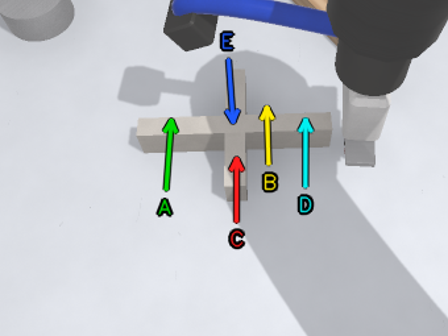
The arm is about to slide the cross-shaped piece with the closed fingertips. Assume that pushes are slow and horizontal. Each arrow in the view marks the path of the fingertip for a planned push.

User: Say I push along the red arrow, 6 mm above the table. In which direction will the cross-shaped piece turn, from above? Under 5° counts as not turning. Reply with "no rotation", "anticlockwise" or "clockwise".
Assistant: no rotation

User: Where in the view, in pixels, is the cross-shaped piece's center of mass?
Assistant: [236, 133]

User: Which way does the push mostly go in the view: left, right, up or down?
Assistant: up
